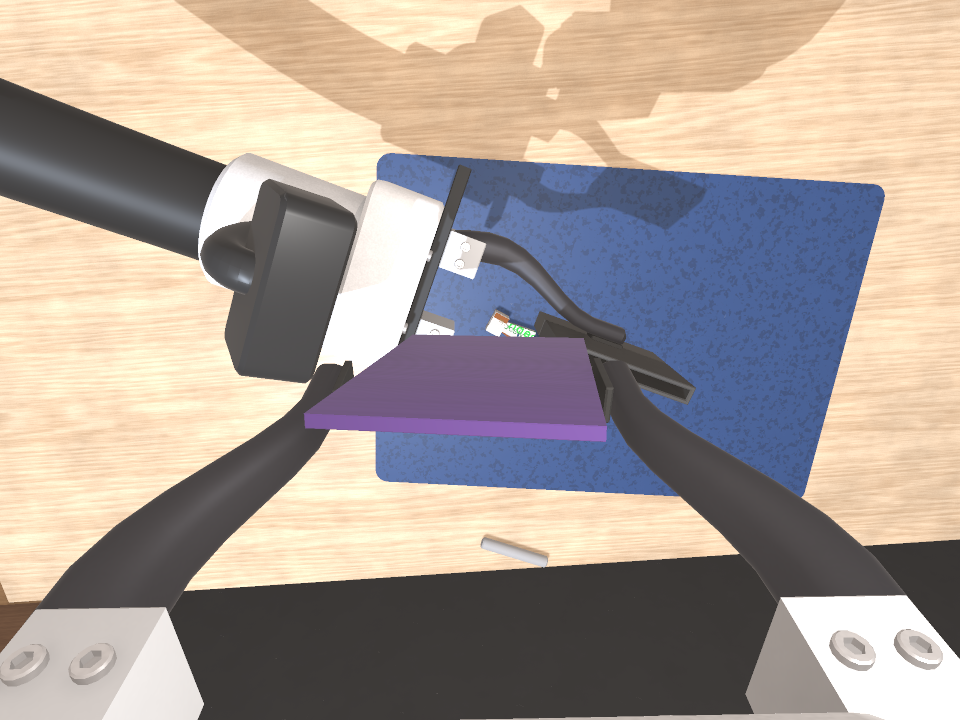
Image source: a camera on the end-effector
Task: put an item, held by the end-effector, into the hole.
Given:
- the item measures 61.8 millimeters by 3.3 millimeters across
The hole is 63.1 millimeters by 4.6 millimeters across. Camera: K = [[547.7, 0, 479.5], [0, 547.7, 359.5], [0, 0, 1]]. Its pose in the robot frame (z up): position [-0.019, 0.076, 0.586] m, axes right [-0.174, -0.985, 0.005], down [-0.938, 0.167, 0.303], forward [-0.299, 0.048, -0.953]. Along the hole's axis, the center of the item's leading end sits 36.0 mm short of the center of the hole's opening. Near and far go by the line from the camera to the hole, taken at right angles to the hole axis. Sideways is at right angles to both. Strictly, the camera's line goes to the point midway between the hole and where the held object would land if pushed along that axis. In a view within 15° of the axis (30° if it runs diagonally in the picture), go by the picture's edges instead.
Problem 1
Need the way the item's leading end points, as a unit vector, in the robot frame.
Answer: [-0.10, -0.12, -0.99]

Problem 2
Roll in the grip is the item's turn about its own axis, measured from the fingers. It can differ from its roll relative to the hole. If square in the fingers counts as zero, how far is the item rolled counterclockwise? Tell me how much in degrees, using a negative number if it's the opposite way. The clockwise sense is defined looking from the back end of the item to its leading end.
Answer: 0

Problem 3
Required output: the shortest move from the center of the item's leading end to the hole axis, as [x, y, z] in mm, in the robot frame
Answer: [-33.1, -52.5, 0.0]

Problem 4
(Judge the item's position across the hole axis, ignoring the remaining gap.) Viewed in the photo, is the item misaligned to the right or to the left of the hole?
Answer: Left

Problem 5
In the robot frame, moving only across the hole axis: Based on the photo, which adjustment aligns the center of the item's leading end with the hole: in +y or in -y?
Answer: -y

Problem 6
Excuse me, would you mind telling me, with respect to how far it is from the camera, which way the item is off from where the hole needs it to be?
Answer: Too near the camera

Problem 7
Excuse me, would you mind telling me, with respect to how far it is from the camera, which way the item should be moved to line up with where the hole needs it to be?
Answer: Farther from the camera

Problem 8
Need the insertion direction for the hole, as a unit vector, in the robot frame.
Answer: [-0.03, 0.02, -1.00]

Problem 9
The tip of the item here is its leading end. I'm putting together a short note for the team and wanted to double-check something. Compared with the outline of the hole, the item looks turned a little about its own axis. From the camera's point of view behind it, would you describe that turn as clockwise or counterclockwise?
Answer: Counterclockwise

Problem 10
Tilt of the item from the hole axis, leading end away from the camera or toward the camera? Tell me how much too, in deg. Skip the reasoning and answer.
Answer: away, 7°

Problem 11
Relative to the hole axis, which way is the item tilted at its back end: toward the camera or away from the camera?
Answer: toward

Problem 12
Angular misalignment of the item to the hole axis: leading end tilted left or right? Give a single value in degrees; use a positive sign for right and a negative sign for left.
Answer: 6

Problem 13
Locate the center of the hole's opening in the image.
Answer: (623, 372)

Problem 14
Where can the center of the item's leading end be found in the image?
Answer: (496, 340)

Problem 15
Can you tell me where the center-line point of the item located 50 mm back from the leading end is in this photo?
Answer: (477, 375)

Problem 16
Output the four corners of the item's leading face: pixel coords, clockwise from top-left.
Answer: (413, 334), (583, 337), (583, 347), (413, 343)

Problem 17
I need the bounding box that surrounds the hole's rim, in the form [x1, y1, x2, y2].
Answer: [555, 343, 690, 399]

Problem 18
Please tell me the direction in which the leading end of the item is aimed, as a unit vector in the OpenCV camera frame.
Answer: [0.13, -0.23, 0.96]

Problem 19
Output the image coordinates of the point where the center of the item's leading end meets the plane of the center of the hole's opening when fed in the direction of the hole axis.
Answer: (492, 320)
